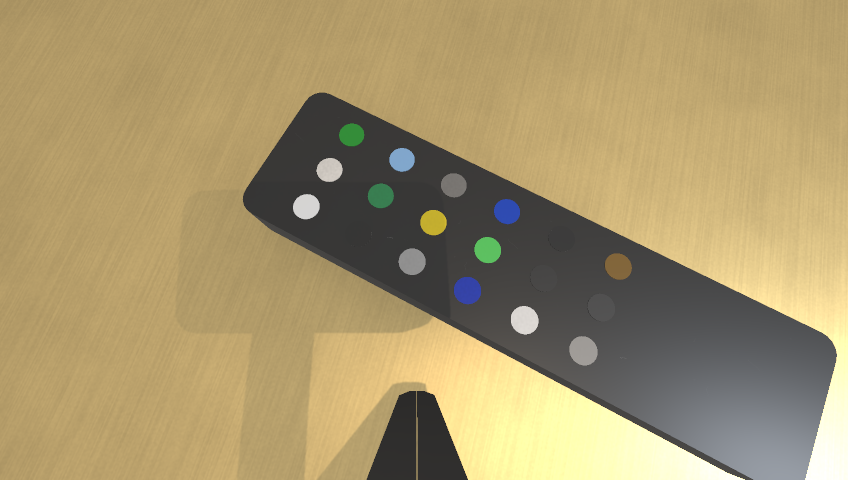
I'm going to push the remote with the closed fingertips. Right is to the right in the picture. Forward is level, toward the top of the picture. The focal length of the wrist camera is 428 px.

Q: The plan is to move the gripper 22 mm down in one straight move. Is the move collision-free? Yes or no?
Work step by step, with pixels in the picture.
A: Path of the gripper's tip: (416, 396) to (416, 389)
Height above the table: 8 mm to -15 mm
After 7 mm, a finger hits the table at (417, 399).
Answer: No

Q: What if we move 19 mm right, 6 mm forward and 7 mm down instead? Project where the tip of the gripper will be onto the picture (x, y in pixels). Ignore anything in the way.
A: (485, 372)
